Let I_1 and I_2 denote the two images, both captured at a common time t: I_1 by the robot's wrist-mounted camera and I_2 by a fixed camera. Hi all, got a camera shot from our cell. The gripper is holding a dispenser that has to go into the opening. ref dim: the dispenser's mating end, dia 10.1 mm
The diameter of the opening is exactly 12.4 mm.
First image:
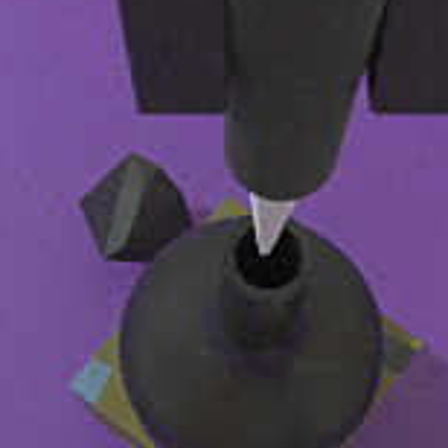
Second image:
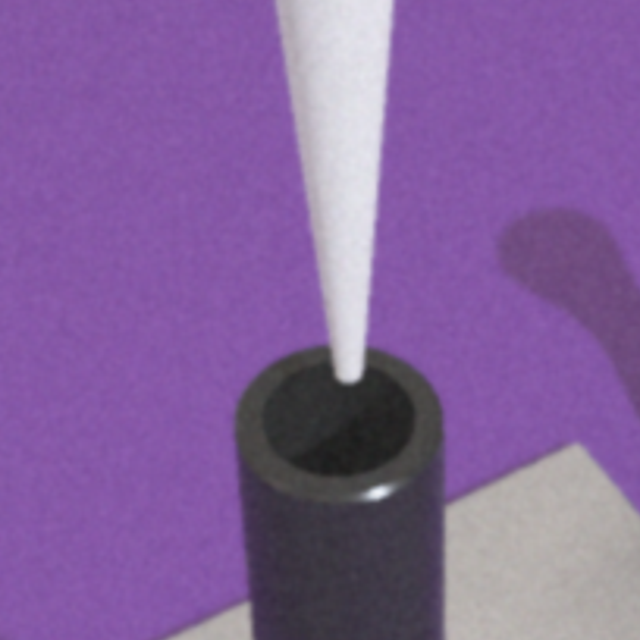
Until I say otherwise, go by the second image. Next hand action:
Move the dispenser 1 mm to the left. Then push it straight in.
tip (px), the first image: (264,249)
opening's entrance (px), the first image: (268,256)
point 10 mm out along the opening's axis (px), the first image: (271,241)
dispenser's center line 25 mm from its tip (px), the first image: (271,207)
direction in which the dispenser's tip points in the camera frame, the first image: [-0.05, 0.30, 0.95]
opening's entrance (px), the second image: (338,418)
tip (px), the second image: (348,372)
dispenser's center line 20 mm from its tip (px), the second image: (341,188)
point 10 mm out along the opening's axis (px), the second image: (334,332)
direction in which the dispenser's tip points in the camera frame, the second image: [-0.03, 0.55, 0.83]
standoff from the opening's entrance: 6 mm
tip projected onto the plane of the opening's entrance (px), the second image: (350,420)
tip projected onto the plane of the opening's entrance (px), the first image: (263,257)
